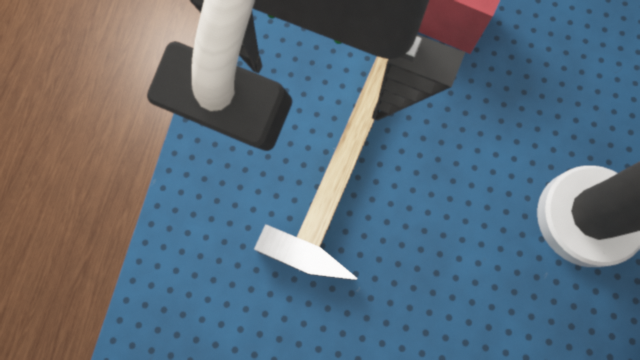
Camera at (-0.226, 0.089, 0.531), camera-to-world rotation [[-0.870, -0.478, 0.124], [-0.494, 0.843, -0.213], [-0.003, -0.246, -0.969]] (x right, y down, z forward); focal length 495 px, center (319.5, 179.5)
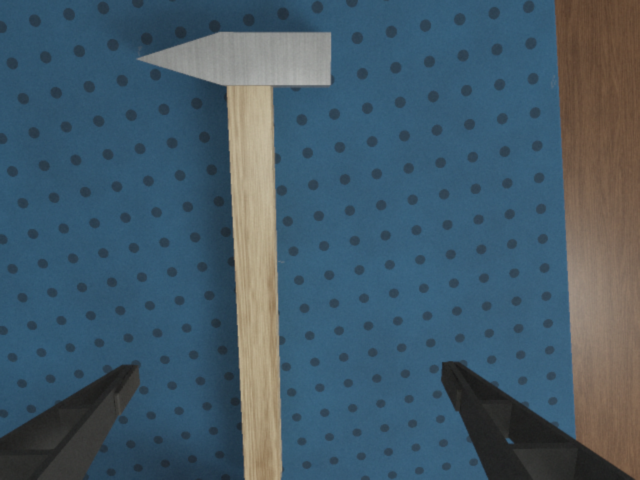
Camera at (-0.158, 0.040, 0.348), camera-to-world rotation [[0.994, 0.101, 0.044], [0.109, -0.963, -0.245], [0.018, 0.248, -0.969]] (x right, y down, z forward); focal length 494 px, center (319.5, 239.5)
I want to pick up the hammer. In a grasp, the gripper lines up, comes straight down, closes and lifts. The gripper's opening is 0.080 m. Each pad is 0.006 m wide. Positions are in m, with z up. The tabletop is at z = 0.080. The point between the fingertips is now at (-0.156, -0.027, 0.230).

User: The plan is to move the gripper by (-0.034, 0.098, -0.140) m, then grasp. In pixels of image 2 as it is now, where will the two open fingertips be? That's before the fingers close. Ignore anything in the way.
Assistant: (168, 41) and (332, 41)

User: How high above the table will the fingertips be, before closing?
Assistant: 0.010 m

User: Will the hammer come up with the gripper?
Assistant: No.

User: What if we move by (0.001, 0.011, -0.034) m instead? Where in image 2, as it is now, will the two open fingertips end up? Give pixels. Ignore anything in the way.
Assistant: (178, 289) and (424, 287)

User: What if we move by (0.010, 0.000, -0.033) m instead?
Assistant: (203, 325) and (444, 323)
